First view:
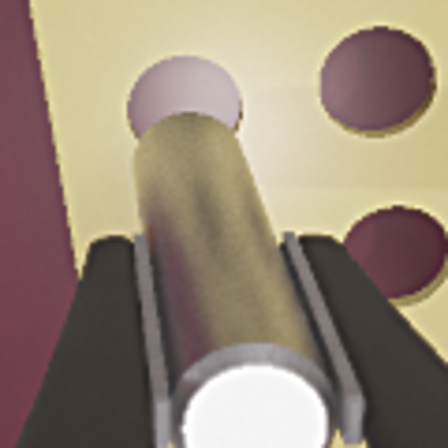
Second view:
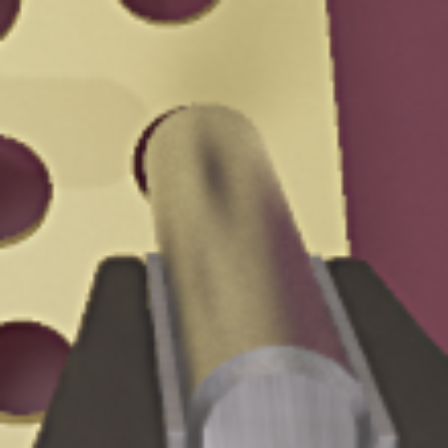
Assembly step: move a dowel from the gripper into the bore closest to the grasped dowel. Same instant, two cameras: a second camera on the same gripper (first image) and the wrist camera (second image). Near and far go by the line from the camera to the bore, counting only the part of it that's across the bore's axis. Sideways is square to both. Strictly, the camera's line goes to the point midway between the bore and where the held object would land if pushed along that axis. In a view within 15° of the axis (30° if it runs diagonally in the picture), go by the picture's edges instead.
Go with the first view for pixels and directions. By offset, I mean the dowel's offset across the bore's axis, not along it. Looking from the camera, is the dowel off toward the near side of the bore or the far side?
Far side

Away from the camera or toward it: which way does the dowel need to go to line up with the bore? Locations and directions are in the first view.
toward

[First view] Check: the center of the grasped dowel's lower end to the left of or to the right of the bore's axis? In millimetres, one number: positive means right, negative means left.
-0.6

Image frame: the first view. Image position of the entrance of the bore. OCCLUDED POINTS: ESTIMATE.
(184, 110)

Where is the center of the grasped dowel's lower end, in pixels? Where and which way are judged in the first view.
(187, 161)

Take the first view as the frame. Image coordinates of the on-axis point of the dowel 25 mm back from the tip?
(212, 261)

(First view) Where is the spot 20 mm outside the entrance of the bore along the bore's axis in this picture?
(195, 176)

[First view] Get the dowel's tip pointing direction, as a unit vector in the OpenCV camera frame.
[0.02, -0.28, 0.96]

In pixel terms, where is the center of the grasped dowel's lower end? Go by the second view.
(204, 157)

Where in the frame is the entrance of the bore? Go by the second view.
(194, 163)

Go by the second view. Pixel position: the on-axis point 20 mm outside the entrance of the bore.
(221, 240)

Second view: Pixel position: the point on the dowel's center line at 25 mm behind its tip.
(233, 263)

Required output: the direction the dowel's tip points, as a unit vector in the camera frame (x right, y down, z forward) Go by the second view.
[0.02, -0.28, 0.96]

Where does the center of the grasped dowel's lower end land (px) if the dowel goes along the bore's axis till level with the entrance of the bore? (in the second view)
(196, 133)

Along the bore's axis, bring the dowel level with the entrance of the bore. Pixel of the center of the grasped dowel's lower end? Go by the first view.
(184, 138)
